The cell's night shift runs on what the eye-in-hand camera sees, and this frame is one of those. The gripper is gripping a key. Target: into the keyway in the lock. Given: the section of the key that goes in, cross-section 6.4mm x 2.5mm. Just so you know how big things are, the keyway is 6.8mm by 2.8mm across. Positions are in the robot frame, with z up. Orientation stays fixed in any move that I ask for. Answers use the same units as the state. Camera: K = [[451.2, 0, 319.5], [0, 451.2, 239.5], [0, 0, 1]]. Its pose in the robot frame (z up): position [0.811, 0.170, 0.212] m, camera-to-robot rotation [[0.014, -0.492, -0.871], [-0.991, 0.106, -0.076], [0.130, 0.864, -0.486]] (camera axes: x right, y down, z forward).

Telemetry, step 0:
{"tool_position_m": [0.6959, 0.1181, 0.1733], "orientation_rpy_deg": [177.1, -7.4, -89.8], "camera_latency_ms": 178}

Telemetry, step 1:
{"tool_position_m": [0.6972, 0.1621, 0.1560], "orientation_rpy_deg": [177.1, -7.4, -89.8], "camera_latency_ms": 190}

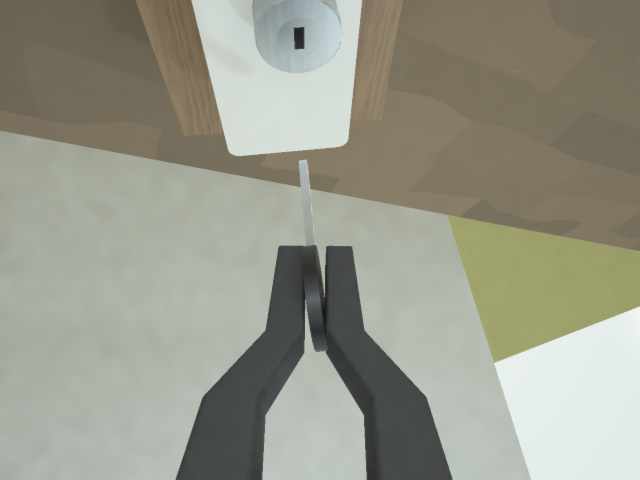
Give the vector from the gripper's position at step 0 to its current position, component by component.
[0.0013, 0.0440, -0.0173]
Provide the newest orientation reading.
[177.1, -7.4, -89.8]
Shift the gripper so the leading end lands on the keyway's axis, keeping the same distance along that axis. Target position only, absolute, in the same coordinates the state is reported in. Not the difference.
[0.7312, 0.1609, 0.1560]
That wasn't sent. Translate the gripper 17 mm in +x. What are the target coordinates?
[0.7142, 0.1621, 0.1560]
